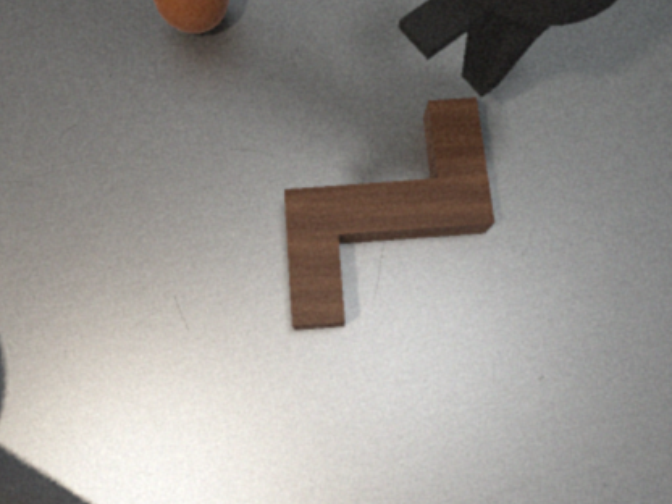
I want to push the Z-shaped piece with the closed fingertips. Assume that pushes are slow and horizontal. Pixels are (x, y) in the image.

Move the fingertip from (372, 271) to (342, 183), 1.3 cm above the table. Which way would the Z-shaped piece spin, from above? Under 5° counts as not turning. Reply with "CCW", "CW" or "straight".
CW

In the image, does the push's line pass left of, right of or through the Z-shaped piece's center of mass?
Left of it

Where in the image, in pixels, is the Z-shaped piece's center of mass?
(387, 211)

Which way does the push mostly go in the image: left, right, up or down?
up
